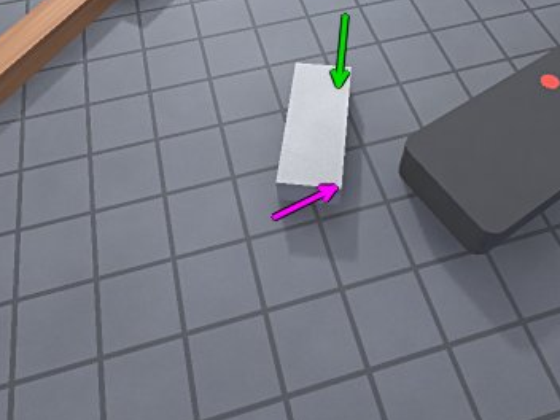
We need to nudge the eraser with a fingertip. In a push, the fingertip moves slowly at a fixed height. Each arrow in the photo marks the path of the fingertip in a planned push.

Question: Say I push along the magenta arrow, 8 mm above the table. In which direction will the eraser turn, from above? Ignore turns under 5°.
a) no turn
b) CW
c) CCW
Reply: c
